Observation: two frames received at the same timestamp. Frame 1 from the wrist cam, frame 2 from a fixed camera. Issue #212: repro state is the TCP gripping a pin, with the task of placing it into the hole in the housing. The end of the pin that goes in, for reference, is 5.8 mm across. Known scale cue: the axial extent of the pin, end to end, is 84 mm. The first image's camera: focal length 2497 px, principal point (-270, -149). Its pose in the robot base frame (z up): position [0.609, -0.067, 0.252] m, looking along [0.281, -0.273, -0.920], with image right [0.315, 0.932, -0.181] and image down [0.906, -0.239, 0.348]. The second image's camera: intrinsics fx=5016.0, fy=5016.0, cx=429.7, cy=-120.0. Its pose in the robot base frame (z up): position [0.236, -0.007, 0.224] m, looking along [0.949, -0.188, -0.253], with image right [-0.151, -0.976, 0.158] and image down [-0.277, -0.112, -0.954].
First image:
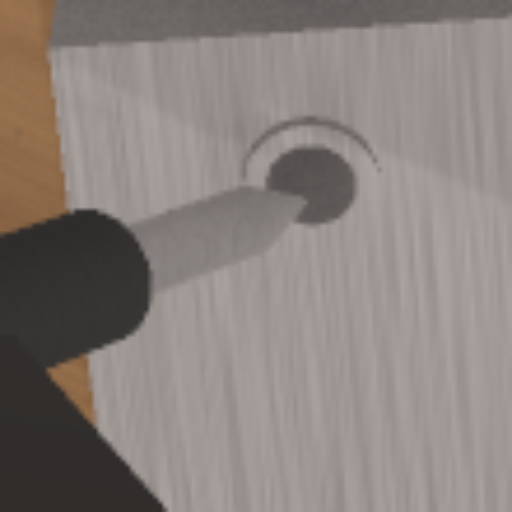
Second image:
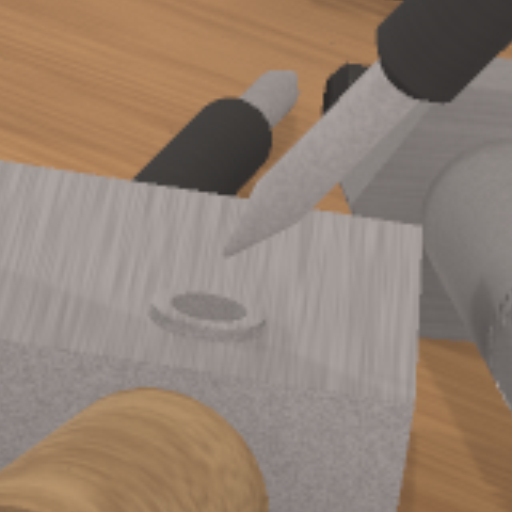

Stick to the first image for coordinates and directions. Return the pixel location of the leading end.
(301, 201)
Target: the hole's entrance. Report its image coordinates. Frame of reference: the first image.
(311, 185)
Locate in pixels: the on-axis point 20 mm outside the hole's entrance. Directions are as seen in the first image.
(319, 301)
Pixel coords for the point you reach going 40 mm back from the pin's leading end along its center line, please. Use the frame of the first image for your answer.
(29, 299)
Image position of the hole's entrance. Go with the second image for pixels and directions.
(209, 307)
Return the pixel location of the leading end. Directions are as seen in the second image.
(225, 254)
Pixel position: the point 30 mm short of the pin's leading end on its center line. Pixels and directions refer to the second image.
(407, 71)
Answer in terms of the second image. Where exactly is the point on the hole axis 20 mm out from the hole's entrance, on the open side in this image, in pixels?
(238, 123)
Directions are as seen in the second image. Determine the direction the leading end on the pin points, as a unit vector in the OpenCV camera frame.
[-0.62, 0.64, 0.45]
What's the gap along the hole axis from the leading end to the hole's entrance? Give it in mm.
6.6 mm
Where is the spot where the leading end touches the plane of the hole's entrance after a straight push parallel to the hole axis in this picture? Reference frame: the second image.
(216, 315)
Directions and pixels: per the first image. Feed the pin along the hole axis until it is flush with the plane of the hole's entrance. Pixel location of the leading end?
(299, 166)
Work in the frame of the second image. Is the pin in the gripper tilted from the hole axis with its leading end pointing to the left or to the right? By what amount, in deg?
Left, 30°
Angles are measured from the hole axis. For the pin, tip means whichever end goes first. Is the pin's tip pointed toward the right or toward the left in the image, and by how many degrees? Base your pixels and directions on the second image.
Toward the left, 30°
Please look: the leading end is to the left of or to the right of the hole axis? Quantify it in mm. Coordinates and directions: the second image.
Right, 0.8 mm
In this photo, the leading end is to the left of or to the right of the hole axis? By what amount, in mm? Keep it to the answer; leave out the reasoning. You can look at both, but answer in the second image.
Right, 0.8 mm
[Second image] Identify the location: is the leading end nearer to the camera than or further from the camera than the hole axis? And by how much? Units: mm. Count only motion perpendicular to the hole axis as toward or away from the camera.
Nearer, 2.0 mm
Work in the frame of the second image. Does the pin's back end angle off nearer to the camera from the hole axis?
Yes
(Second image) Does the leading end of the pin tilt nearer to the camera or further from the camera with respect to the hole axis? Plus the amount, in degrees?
Further, 18°
